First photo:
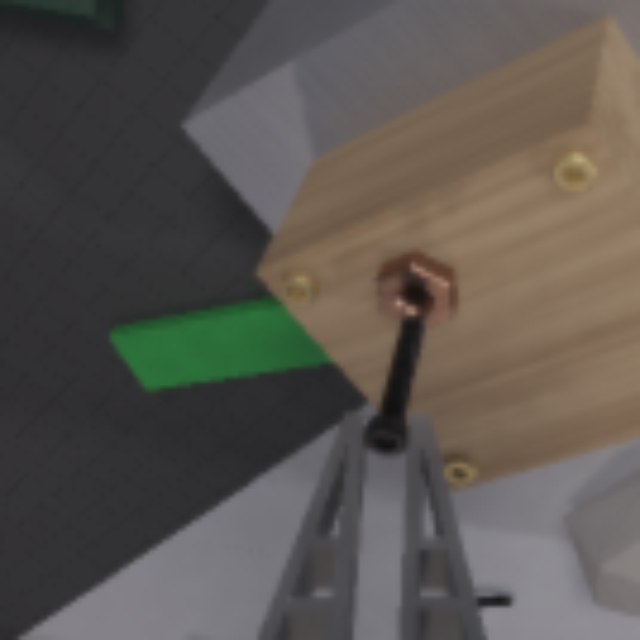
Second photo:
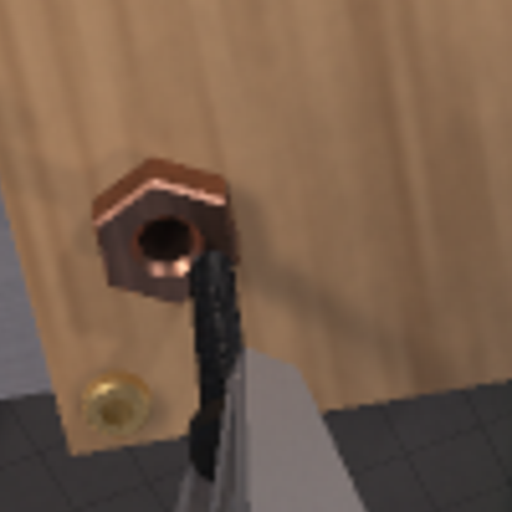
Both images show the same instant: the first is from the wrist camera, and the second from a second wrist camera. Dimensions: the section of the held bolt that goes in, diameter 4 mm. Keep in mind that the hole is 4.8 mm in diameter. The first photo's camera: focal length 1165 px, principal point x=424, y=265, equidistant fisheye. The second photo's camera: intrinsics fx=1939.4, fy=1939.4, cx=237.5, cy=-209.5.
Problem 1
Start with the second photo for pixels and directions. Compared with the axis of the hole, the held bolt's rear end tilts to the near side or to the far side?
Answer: near side
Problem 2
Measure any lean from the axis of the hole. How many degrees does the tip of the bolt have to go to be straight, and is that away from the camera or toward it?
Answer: 3.3°, toward the camera
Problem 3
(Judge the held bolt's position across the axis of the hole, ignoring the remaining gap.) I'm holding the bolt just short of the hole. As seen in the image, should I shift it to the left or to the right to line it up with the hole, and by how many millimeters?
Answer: To the left, 4 mm
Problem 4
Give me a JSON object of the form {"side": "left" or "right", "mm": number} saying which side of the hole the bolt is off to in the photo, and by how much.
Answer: {"side": "right", "mm": 4}
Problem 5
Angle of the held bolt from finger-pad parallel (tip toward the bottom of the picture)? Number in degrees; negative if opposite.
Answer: -8.3
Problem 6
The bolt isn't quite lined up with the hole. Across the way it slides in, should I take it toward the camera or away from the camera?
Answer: toward
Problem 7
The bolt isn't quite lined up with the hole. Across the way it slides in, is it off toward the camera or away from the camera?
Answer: away
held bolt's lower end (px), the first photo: x=413, y=324
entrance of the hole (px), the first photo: x=414, y=299
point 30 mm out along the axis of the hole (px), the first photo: x=364, y=445
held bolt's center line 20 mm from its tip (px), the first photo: x=390, y=420
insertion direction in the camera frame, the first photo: [0.22, -0.63, 0.75]
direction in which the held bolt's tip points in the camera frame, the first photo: [0.16, -0.63, 0.76]
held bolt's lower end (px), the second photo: x=210, y=269
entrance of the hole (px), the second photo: x=166, y=246
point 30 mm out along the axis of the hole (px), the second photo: x=173, y=497
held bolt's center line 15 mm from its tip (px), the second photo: x=222, y=376
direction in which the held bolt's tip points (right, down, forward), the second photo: [-0.07, -0.33, 0.94]
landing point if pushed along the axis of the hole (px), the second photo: x=210, y=260
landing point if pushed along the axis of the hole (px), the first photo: x=415, y=319
